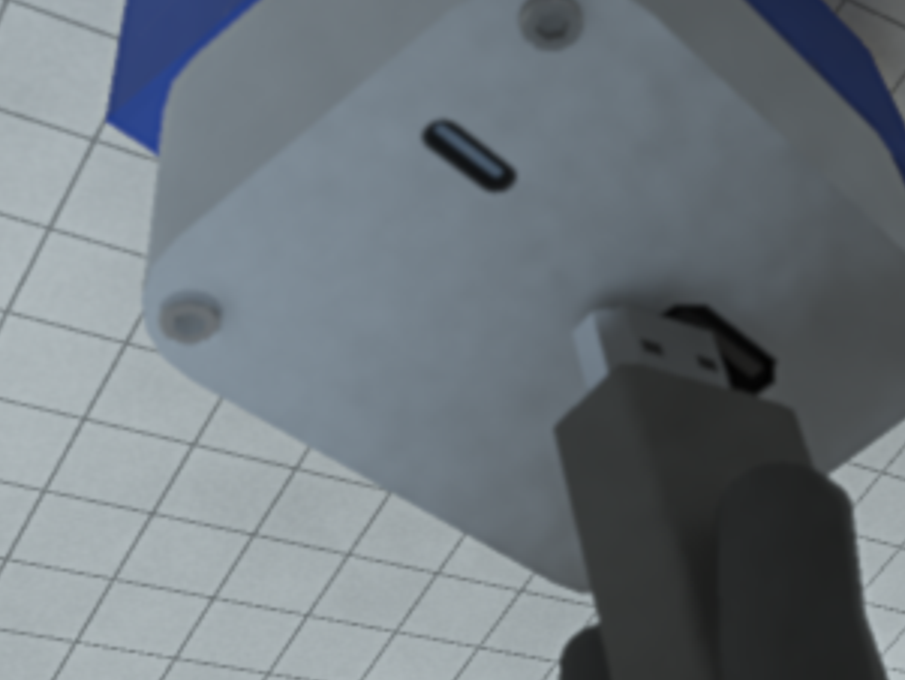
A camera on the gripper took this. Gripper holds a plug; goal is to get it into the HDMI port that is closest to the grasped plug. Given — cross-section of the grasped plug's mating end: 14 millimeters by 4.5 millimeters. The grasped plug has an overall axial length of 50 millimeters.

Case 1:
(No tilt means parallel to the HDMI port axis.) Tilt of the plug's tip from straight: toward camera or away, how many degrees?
Toward, 10.6°
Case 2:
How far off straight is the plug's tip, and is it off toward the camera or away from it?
10.6°, toward the camera
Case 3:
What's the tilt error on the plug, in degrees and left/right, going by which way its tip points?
2.1° left
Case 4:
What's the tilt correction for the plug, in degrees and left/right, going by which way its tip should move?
2.1° right
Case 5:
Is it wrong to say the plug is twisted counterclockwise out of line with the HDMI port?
No
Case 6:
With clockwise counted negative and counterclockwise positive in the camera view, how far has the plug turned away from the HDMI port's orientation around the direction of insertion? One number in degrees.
+12.6°
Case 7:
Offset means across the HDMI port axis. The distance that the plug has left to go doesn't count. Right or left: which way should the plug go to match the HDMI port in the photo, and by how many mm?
Right, 5.4 mm
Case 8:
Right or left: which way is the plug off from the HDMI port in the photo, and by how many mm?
Left, 5.4 mm
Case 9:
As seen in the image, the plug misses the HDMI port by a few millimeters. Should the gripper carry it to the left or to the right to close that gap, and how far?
To the right, 5.4 mm
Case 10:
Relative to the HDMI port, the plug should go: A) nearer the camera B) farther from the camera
B
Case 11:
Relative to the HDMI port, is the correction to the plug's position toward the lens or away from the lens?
Away from the lens
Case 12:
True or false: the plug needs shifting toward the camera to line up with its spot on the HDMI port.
False
